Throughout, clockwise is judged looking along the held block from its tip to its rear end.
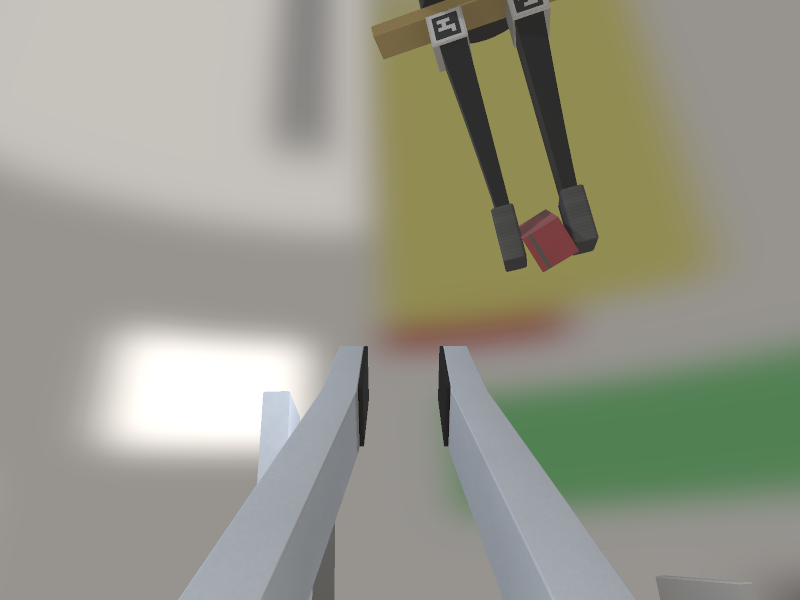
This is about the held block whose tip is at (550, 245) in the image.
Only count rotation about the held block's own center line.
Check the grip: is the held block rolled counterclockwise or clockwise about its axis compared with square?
counterclockwise

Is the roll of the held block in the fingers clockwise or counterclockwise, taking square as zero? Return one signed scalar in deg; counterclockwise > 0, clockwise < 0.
18
